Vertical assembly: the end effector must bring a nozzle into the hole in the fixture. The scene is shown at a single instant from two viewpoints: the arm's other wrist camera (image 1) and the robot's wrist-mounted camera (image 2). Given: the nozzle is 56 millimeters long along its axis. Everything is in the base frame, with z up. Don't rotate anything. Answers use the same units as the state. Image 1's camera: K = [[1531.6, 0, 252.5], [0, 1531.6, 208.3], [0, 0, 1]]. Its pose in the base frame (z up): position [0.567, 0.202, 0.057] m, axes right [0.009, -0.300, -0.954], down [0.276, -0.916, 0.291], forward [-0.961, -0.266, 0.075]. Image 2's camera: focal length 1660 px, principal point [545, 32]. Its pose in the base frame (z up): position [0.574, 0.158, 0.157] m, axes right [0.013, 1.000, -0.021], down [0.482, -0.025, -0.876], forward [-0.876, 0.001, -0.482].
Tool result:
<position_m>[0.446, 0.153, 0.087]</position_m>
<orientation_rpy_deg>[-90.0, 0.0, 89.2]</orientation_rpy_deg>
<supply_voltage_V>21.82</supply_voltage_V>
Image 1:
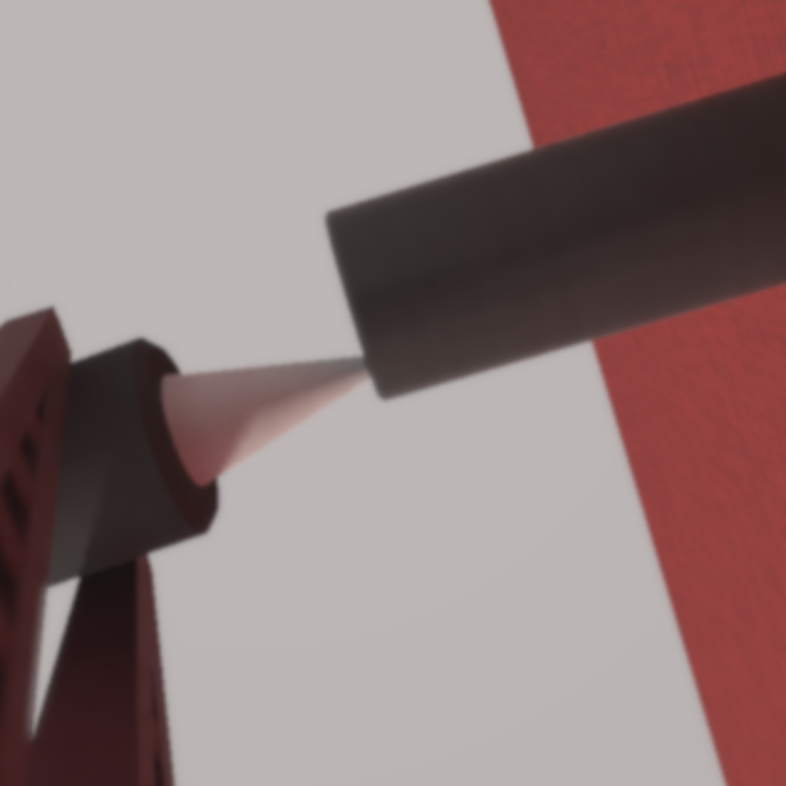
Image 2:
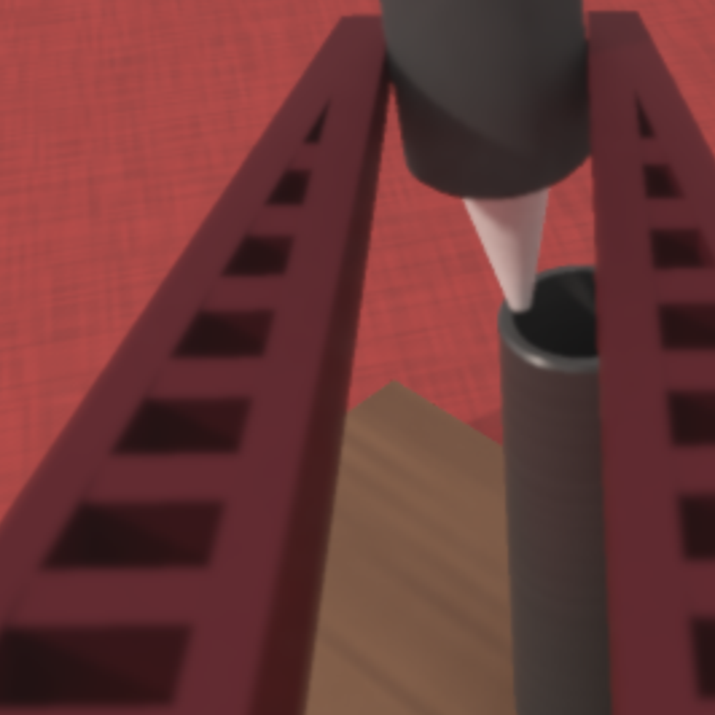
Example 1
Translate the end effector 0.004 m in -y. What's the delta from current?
[0.000, -0.004, 0.000]
